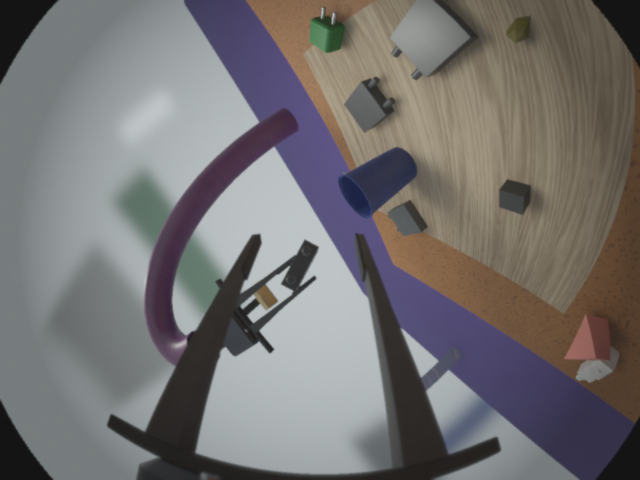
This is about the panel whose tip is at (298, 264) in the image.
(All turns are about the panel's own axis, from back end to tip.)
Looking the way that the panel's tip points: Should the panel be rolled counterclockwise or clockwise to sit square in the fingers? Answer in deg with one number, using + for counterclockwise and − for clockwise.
24.1
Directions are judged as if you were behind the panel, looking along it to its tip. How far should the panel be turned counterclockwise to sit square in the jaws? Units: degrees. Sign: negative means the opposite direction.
24.1
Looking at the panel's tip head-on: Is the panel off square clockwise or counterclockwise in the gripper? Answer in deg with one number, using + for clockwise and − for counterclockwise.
-24.1
